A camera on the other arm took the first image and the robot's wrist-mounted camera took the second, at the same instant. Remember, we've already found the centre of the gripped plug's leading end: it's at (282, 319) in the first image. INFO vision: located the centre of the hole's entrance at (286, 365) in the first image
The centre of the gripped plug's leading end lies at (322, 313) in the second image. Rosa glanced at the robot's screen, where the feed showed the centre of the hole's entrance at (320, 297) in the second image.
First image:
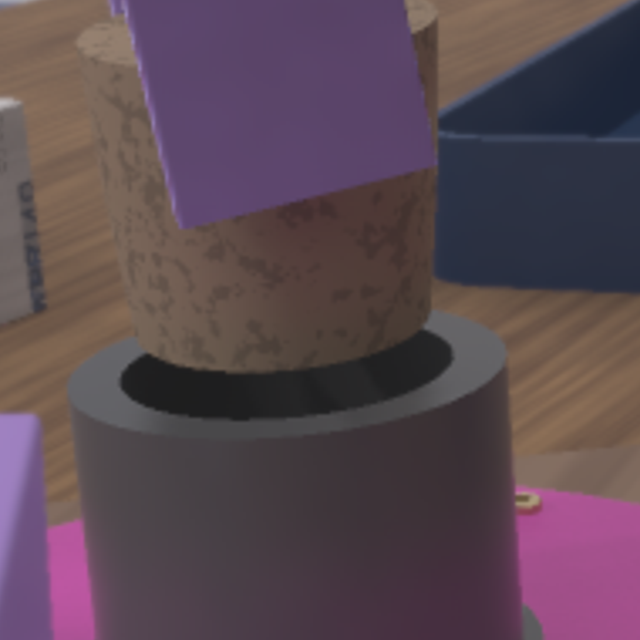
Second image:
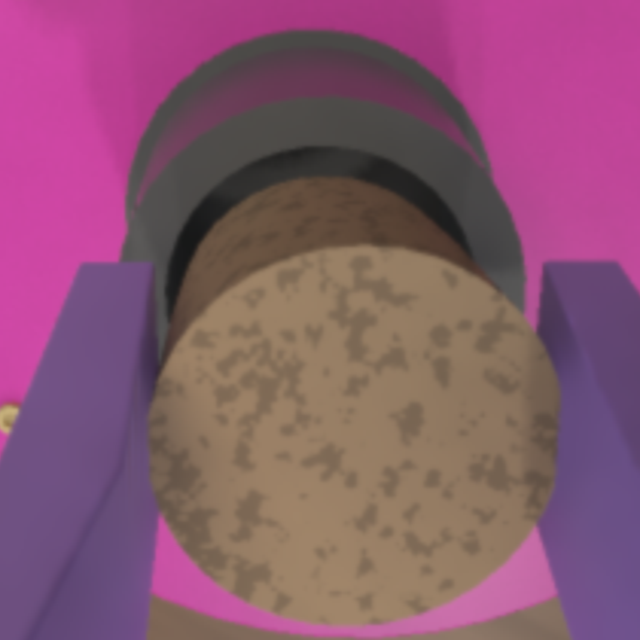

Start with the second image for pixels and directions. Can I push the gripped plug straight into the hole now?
Not yet. Tilt the gripped plug's rear end 3 degrees left, pivoting on its leading end. Then push it straight in.
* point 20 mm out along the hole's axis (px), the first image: (268, 167)
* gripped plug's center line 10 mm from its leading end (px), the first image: (274, 222)
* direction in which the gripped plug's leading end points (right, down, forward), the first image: [0.08, 0.94, 0.33]
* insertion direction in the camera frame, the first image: [0.08, 0.96, 0.28]
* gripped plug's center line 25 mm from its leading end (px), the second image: (350, 420)
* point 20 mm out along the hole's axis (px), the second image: (331, 373)
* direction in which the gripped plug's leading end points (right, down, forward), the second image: [-0.04, -0.29, 0.96]
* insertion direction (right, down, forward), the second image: [0.01, -0.29, 0.96]
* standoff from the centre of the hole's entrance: 4.7 mm
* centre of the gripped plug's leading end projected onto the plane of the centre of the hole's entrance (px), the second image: (320, 297)
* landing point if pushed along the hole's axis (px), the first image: (286, 364)
